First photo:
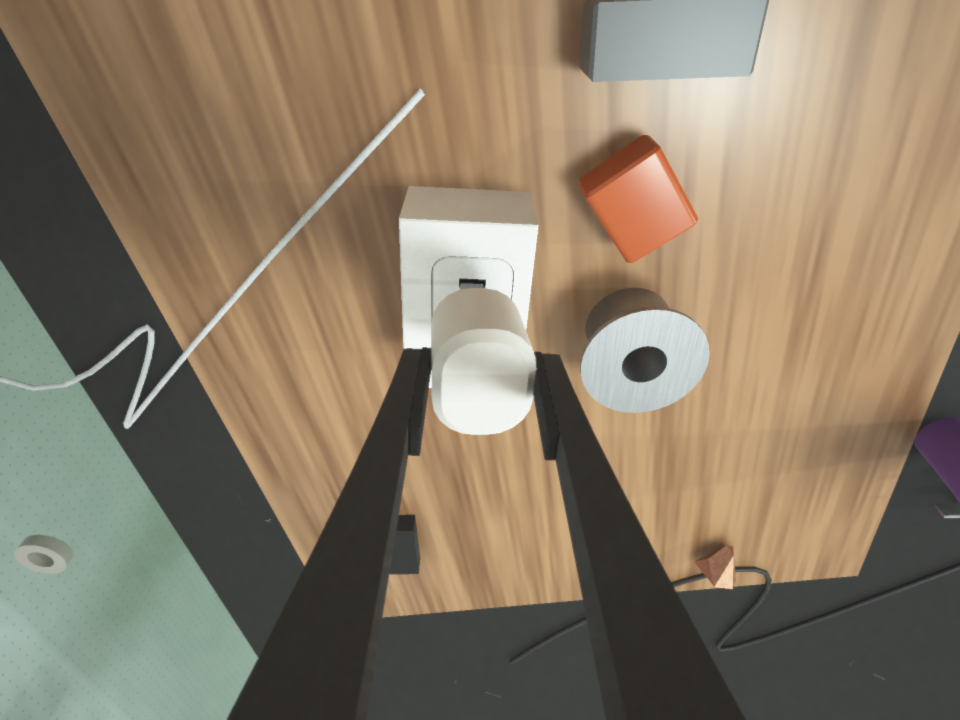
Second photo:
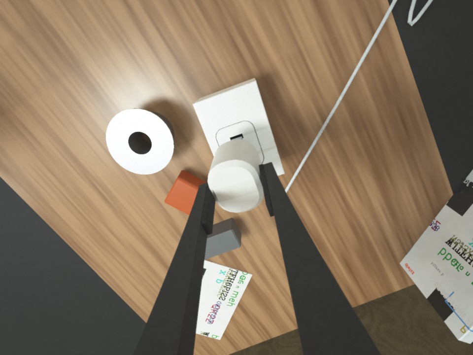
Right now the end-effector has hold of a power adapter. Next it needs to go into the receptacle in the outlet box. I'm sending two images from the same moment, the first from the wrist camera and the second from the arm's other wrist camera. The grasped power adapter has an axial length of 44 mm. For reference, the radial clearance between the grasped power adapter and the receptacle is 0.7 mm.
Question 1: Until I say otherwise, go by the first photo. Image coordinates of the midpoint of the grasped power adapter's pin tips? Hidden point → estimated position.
(470, 306)
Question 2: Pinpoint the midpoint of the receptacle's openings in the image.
(471, 303)
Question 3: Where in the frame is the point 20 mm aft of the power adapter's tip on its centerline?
(475, 338)
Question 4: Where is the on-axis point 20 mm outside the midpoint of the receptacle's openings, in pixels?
(470, 341)
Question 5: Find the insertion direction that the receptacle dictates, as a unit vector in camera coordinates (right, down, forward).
[0.00, -0.58, 0.81]
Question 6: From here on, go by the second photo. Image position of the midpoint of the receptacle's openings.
(240, 147)
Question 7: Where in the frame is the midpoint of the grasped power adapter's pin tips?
(240, 148)
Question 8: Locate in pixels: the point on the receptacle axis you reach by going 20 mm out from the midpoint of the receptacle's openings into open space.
(239, 159)
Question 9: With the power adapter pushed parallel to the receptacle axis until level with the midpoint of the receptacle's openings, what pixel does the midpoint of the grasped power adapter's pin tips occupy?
(240, 147)
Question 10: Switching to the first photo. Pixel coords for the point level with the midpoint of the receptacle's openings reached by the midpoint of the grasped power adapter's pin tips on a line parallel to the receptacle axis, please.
(470, 303)
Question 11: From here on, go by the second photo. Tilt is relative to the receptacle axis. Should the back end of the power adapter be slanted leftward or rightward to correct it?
It should be slanted rightward.
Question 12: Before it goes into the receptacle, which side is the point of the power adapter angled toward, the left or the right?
It's angled toward the right.
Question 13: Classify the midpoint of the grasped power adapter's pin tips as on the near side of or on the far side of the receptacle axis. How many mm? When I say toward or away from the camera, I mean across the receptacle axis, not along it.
0.1 mm to the near side
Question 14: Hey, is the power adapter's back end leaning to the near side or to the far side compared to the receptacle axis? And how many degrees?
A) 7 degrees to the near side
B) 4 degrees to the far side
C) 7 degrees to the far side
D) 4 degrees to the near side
C
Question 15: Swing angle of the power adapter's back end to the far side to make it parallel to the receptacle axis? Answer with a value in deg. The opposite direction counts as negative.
-7
